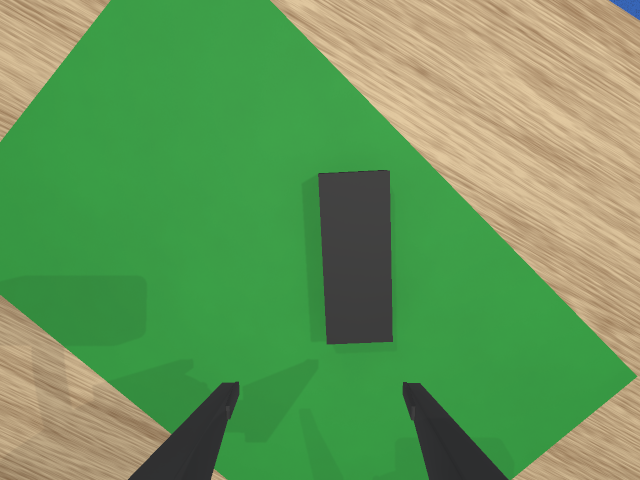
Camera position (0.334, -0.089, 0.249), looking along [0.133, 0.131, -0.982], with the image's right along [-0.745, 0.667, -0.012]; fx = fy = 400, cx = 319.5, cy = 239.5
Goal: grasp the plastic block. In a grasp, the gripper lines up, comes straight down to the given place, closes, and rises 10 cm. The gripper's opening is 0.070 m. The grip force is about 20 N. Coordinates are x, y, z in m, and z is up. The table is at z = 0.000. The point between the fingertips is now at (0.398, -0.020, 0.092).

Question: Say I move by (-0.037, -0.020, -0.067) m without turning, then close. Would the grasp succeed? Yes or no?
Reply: No
